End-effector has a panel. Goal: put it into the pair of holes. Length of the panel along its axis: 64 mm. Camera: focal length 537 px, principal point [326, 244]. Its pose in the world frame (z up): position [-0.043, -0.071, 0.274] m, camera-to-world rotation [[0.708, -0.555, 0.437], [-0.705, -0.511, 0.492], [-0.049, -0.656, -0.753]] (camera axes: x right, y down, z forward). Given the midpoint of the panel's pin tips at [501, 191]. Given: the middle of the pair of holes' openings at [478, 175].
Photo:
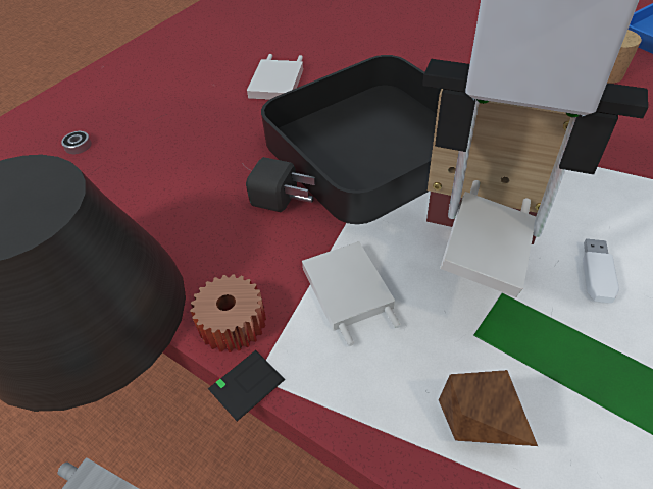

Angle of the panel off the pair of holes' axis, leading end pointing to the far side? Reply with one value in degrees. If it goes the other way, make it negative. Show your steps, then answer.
If it were straight, the panel would be seen about 42° from end-on
It's seen about 42° from end-on
Its rear end leans 42 - 42 = 0°
=> 0
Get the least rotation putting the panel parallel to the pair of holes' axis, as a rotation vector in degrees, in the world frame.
[0, 0, 1]
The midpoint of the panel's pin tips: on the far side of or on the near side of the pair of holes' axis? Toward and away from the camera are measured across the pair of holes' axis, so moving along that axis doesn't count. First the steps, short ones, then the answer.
Leading end at [501, 191], pair of holes at [478, 175]
Gap along the axis ≈ 2.1 mm
Pushed straight in, it lands at [502, 188]
Its miss has a component of 8.5 px to the far side
Scale that way ≈ 1.39 px/mm
Offset = 8.5 / 1.39 = 6.1 mm
=> far side
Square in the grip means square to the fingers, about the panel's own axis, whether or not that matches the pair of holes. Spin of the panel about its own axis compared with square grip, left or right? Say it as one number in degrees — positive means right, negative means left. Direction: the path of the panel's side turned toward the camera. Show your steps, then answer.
Across its leading end, its midline runs from [473, 181] to [530, 201]
Square in the fingers, that would run from [472, 185] to [532, 197]
So it's rolled about 11° right
=> +11
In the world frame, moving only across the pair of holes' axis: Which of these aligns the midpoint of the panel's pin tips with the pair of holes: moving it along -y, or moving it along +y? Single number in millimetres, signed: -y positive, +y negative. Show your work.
Move right ≈ -14.0 mm, along [0.43, -0.90, 0.00]
Move to the far side ≈ -6.1 mm, along [0.00, 0.00, -1.00]
y: -14.0 × -0.9 + -6.1 × 0.0 = 12.6 mm
=> -12.6
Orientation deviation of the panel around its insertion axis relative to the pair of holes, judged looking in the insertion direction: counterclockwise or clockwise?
clockwise
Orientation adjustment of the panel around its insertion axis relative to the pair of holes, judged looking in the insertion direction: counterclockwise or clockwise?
counterclockwise
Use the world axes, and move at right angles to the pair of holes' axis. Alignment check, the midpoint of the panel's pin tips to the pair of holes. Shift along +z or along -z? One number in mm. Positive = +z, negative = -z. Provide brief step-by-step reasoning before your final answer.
Move right ≈ -14.0 mm, along [0.43, -0.90, 0.00]
Move to the far side ≈ -6.1 mm, along [0.00, 0.00, -1.00]
z: -14.0 × 0.0 + -6.1 × -1.0 = 6.1 mm
=> +6.1
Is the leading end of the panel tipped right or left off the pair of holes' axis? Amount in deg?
right, 1°
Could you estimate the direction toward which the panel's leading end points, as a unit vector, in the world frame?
[0.91, 0.41, 0.00]
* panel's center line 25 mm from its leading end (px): [494, 222]
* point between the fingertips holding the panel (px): [494, 220]
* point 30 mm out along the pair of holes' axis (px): [468, 213]
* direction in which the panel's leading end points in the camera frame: [0.36, -0.71, 0.60]
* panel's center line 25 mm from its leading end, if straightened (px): [494, 223]
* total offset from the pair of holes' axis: 15.3 mm
